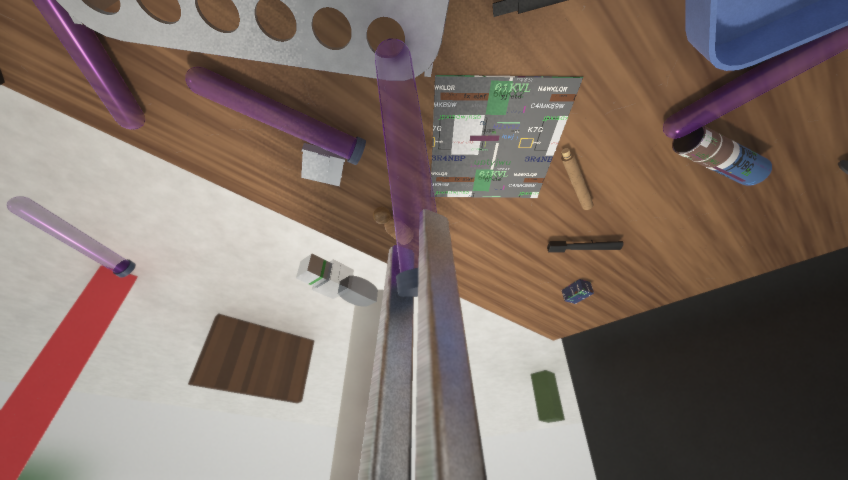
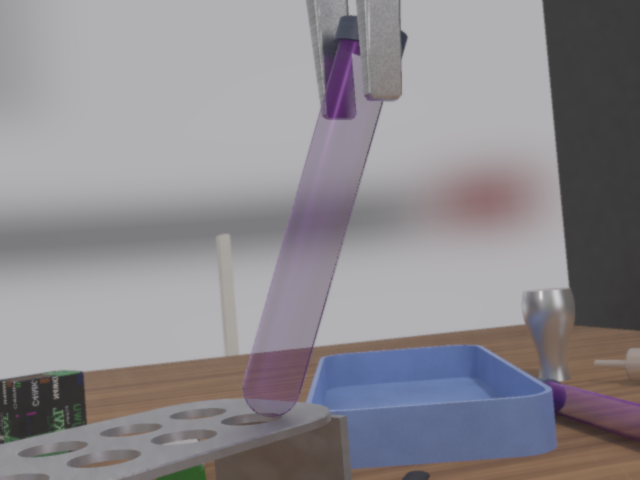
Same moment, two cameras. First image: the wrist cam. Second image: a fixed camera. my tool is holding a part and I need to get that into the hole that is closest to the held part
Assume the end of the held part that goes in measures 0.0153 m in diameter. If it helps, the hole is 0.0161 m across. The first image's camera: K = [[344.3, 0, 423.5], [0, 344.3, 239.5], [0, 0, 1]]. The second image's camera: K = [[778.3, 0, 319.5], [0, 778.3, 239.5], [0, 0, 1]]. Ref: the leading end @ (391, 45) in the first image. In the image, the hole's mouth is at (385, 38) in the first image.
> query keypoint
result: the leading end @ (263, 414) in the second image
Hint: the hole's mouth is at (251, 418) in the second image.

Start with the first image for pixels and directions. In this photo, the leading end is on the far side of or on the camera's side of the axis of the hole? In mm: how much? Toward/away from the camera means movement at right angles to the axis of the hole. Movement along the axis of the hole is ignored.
2.0 mm to the far side
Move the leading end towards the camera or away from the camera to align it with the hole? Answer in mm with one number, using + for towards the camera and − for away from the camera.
2.0
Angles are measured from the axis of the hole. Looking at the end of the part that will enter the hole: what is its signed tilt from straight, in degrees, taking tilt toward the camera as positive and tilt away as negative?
17°
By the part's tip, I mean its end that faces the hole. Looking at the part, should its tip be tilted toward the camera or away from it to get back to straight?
away
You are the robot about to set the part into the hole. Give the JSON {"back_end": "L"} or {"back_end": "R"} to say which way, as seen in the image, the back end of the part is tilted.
{"back_end": "R"}
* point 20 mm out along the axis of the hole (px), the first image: (382, 60)
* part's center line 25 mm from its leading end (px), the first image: (398, 93)
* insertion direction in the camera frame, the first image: [0.00, -0.79, 0.61]
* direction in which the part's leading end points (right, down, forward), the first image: [-0.14, -0.94, 0.31]
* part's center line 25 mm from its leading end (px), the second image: (289, 324)
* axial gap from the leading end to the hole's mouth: 0.7 mm
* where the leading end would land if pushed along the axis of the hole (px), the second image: (264, 417)
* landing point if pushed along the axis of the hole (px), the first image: (391, 44)
